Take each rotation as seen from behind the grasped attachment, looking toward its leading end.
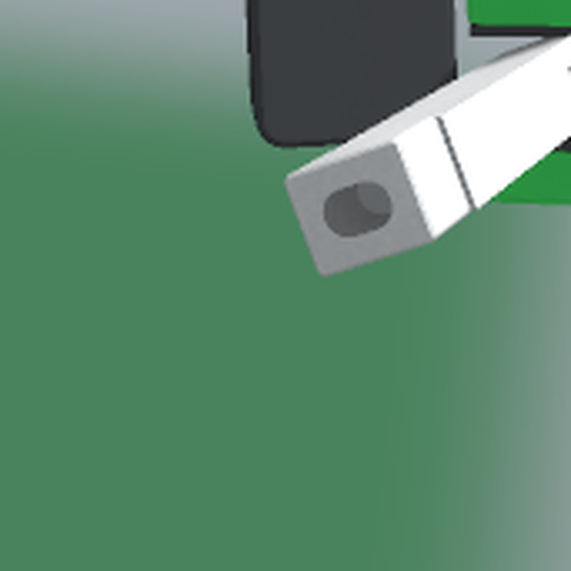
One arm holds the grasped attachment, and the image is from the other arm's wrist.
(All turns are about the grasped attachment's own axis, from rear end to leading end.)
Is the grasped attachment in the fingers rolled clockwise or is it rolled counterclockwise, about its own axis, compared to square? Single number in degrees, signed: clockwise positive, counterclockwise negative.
19
